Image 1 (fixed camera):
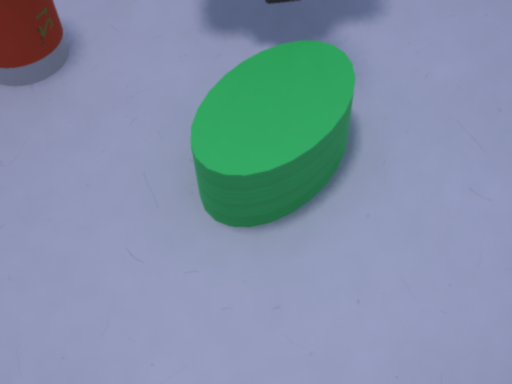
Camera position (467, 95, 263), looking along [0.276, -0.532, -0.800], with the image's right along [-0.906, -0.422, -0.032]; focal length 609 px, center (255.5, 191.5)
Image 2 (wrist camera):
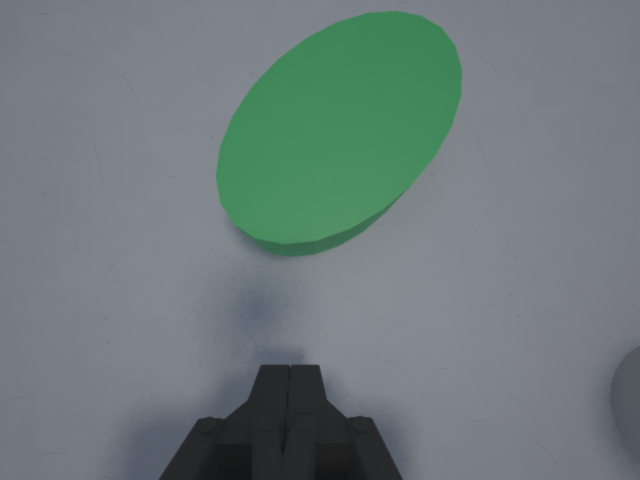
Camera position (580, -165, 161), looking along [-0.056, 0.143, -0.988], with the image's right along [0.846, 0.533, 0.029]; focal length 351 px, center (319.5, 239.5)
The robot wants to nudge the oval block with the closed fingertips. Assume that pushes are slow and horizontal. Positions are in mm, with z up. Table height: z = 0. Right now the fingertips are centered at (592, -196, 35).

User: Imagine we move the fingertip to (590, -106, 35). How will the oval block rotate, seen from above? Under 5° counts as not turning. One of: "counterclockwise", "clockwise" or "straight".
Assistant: counterclockwise

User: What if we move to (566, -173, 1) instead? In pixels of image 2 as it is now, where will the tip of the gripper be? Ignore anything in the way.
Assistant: (273, 292)

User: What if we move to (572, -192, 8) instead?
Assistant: (260, 337)
